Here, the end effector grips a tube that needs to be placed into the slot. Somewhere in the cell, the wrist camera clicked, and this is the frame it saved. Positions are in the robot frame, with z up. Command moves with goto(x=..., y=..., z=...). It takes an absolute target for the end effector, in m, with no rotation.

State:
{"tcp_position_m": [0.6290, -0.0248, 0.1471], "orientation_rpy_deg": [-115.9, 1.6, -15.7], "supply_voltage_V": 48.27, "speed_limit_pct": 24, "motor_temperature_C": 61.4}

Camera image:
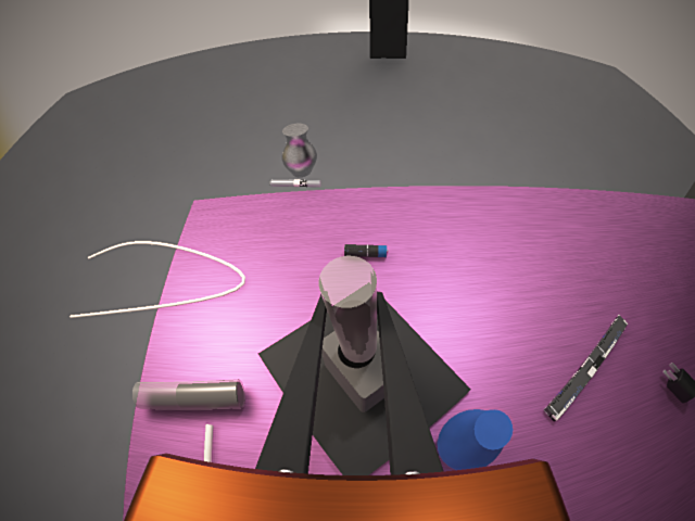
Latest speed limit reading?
24%
